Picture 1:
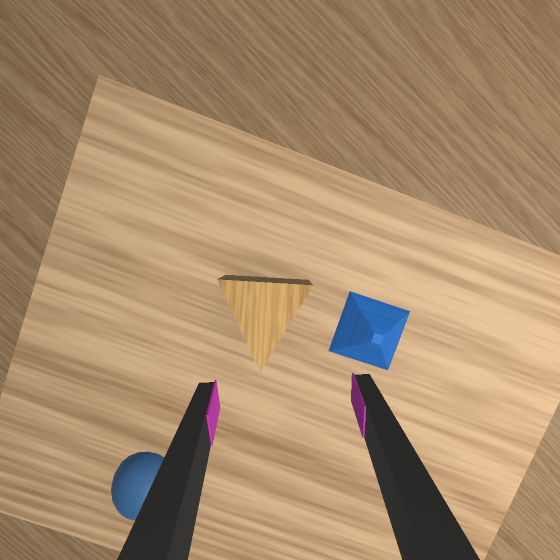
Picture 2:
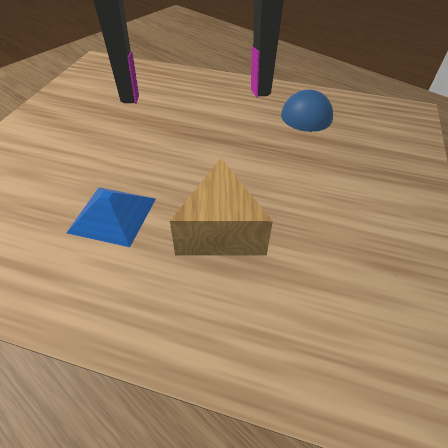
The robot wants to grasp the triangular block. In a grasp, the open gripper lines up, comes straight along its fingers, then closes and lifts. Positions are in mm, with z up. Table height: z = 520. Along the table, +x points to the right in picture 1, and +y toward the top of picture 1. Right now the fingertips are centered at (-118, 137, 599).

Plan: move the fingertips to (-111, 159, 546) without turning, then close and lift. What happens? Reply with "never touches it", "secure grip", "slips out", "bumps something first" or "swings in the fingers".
bumps something first
